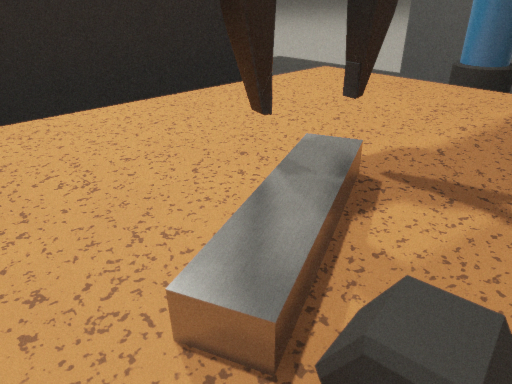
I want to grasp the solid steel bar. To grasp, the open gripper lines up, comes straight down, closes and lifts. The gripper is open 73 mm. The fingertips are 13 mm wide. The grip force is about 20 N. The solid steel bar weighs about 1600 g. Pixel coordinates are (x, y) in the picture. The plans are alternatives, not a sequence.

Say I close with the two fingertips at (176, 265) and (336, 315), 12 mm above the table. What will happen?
A finger hits the dumbbell on the way in.

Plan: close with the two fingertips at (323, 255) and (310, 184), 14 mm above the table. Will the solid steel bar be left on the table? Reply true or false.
true
